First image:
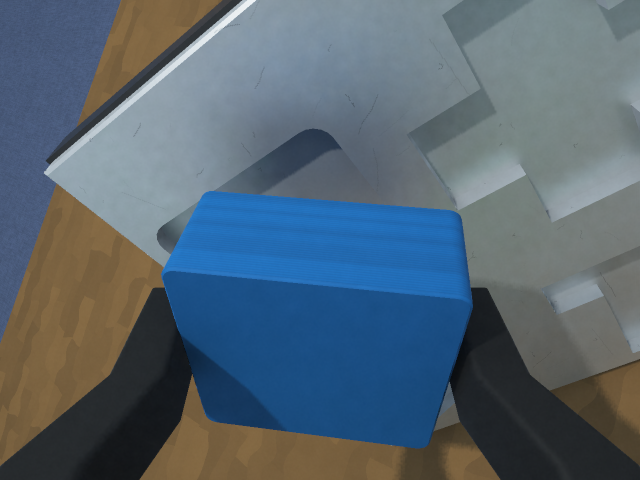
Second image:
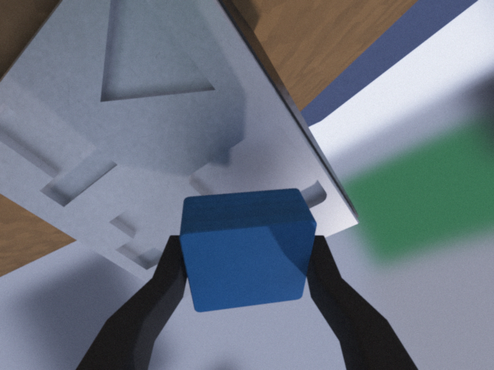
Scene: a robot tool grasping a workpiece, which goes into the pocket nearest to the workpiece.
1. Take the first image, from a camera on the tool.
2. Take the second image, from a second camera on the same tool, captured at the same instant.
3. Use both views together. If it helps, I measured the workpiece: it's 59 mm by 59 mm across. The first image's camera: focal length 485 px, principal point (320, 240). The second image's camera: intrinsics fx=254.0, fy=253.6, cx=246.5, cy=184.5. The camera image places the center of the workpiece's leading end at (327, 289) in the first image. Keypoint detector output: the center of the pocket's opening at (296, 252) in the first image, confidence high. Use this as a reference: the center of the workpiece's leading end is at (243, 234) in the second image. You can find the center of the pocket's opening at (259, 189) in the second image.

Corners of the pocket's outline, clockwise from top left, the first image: (147, 235), (318, 119), (435, 268), (280, 343)
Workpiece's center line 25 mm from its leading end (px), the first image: (313, 371)
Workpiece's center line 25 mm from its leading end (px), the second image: (250, 271)
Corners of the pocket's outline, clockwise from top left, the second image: (184, 179), (275, 118), (330, 198), (247, 238)
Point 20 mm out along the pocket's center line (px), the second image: (260, 210)
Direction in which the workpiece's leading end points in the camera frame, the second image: [-0.13, -0.55, 0.82]
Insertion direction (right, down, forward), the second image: [0.01, -0.59, 0.81]
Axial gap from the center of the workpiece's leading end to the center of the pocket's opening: 27 mm
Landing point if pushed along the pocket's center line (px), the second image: (244, 202)
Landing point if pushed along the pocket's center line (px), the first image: (325, 224)
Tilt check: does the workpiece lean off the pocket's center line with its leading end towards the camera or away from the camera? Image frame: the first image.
Towards
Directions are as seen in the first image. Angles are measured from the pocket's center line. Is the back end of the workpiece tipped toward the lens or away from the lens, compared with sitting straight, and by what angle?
Away from the lens, 3°
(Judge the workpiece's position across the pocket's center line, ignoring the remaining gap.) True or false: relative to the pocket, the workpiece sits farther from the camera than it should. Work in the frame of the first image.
False
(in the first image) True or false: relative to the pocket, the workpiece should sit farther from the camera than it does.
True
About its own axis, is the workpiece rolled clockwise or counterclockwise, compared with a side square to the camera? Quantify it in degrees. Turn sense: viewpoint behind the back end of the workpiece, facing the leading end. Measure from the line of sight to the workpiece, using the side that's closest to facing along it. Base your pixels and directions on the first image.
Counterclockwise, 6 deg
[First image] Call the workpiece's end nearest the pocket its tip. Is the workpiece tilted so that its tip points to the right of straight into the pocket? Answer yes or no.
yes
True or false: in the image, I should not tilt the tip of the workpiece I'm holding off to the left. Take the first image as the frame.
False
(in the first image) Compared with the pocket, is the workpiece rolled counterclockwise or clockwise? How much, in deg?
Clockwise, 36 deg
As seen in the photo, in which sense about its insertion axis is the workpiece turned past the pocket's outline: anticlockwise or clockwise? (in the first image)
clockwise
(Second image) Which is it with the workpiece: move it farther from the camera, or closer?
Move it closer to the camera, 11 mm.
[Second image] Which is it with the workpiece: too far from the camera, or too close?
Too far from the camera, 11 mm.
